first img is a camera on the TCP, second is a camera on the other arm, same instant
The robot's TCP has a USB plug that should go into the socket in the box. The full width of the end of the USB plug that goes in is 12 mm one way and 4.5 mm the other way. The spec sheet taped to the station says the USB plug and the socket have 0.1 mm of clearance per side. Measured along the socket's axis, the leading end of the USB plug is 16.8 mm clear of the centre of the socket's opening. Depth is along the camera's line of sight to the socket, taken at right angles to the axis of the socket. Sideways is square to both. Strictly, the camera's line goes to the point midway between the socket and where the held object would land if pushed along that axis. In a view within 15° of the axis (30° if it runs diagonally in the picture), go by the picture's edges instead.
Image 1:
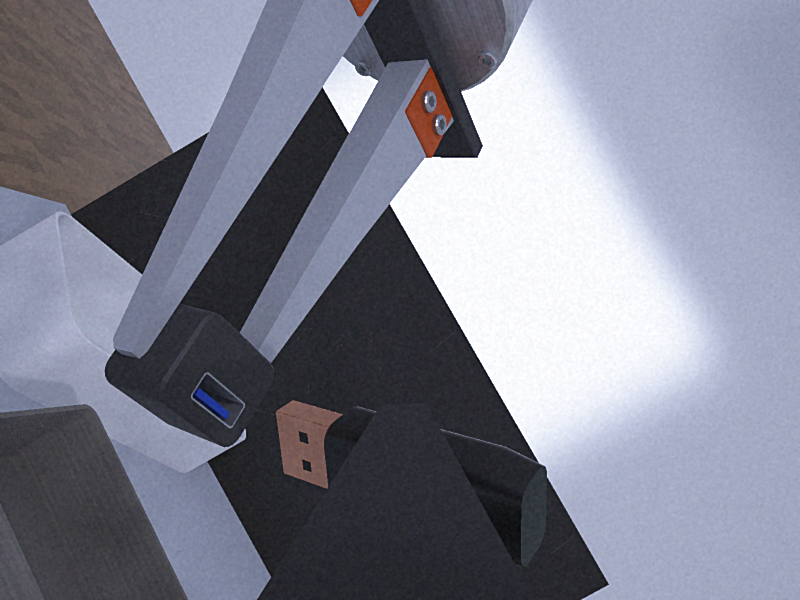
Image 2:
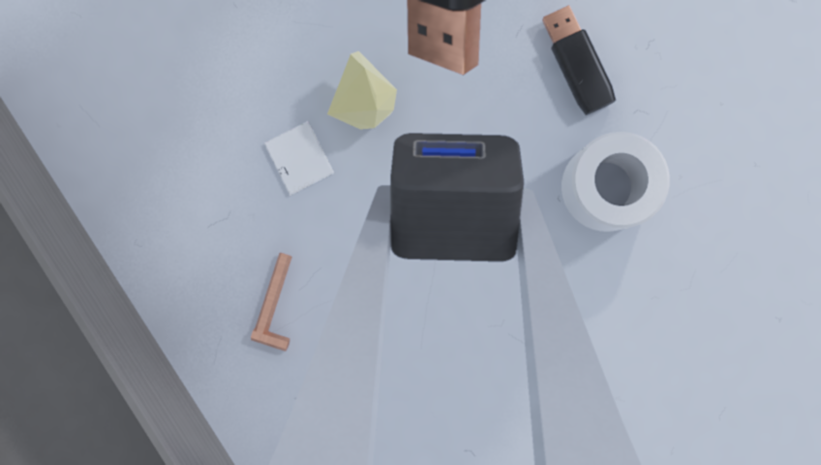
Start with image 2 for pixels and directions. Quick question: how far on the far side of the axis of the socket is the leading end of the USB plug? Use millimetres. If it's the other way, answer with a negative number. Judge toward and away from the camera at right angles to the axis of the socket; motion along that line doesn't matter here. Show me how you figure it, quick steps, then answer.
Image 2: tip at (442, 60), socket at (449, 149)
Image 1: tip at (287, 436), socket at (218, 400)
Let g be the gap along the axis, d the offset away from image 2's camera, and s the offset to the right in image 2
s ≈ -1.7 mm
In image 2 it looks 14.9 mm out along the axis: 0.85 g + 0.53 d = 14.9
In image 1 it looks 1.7 mm across the axis (down is positive): 0.97 d - 0.25 s = 1.7
Solving: g = 16.7 mm, d = 1.3 mm
=> 1.3
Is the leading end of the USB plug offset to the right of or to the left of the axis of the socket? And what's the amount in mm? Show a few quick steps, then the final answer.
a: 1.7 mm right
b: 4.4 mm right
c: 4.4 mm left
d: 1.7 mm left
Tip at (442, 60), socket at (449, 149)
Gap along the axis ≈ 16.8 mm
Pushed straight in, it lands at (440, 145)
Its miss has a component of 9.3 px to the left
Scale that way ≈ 5.52 px/mm
Offset = 9.3 / 5.52 = 1.7 mm
=> d
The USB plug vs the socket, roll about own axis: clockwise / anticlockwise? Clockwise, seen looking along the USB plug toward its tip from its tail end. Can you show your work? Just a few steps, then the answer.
Across its tip, its midline runs from (415, 50) to (471, 71)
Matched to the socket, that would run from (407, 60) to (478, 60)
So it's rolled about 37° clockwise
=> clockwise
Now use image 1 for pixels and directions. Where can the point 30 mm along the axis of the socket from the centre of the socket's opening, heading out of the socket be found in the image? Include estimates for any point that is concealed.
(347, 447)
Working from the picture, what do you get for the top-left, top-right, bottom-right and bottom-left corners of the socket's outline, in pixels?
(206, 373), (244, 405), (230, 427), (191, 396)
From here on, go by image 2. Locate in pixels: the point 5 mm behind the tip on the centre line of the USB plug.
(443, 33)
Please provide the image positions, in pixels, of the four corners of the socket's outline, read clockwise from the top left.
(415, 141), (482, 143), (483, 157), (414, 155)
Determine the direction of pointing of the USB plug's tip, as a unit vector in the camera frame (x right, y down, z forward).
[0.01, 0.76, 0.65]
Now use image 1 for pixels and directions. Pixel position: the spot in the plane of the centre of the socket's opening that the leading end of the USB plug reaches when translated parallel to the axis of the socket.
(220, 411)
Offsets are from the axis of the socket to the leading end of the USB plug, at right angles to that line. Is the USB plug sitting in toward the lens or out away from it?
out
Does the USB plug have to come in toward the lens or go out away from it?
in
